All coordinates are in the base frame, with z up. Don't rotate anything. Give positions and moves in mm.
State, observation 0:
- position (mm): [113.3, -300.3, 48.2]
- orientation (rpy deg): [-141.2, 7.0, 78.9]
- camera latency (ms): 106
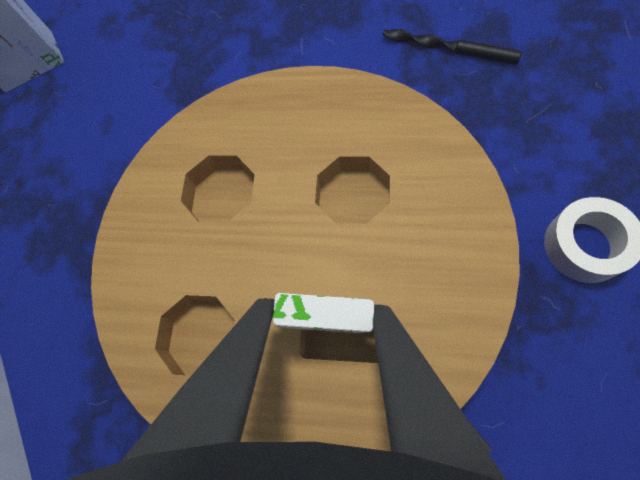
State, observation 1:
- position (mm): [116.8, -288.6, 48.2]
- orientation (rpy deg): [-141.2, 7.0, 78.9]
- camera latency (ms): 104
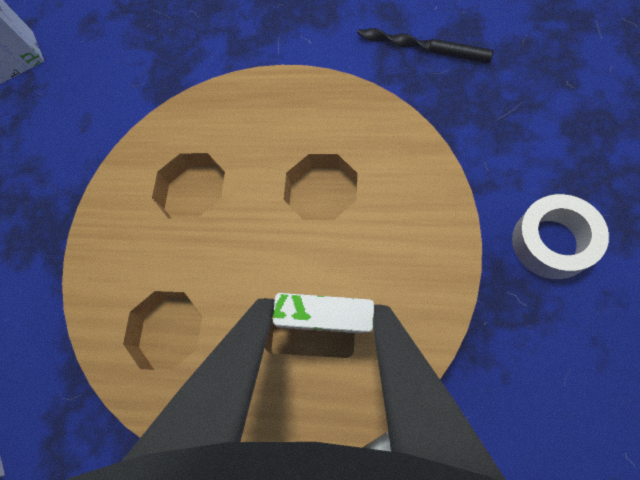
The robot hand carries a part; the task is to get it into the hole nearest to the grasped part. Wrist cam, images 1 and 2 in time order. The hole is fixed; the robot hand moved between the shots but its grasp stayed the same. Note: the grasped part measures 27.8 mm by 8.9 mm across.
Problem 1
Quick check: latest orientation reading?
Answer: [-141.2, 7.0, 78.9]
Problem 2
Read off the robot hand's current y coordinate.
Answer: -288.6
